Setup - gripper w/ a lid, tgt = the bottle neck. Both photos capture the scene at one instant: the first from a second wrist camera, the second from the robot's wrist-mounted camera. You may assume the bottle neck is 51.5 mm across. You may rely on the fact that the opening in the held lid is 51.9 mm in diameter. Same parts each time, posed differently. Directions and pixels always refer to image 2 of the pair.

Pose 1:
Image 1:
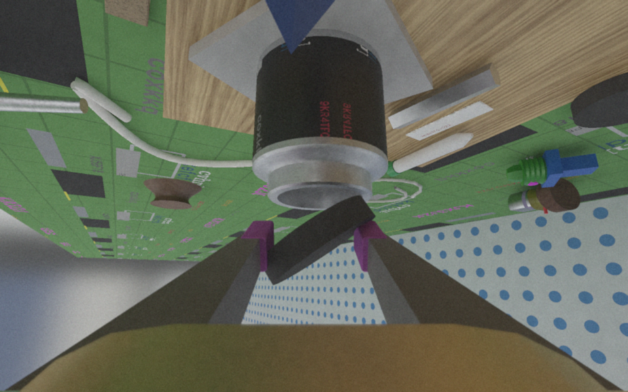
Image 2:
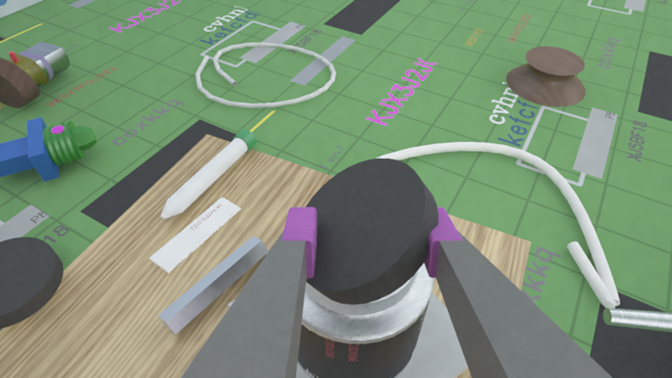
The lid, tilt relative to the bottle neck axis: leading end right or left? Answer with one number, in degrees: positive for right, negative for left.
+32.9

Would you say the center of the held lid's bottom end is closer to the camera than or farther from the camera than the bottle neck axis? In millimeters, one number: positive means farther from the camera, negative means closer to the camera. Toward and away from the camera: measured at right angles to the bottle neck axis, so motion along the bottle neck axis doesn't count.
-7

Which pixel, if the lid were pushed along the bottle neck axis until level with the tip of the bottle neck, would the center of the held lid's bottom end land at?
(367, 260)

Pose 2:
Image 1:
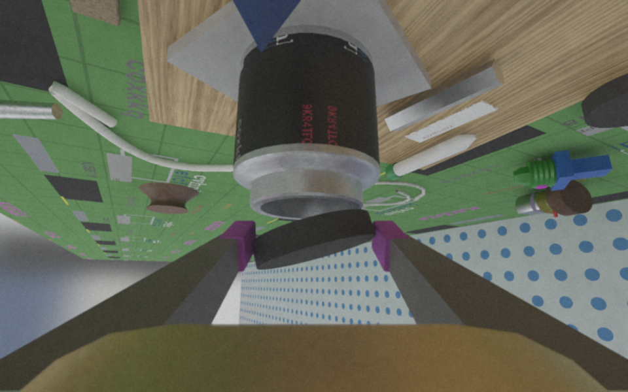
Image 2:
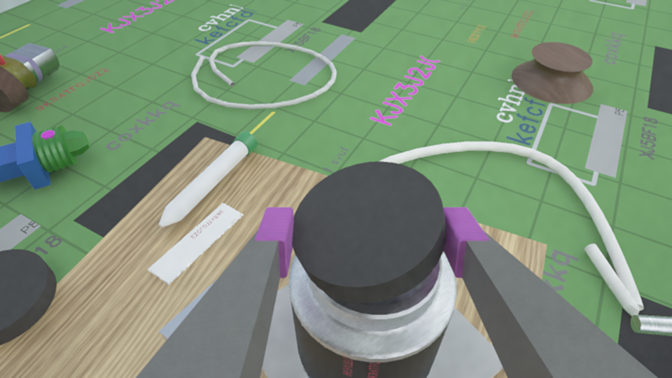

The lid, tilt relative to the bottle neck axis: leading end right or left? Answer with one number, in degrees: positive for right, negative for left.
+14.8

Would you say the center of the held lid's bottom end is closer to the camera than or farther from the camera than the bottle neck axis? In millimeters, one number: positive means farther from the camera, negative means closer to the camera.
+3

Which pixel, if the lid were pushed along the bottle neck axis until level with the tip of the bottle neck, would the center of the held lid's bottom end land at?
(369, 249)
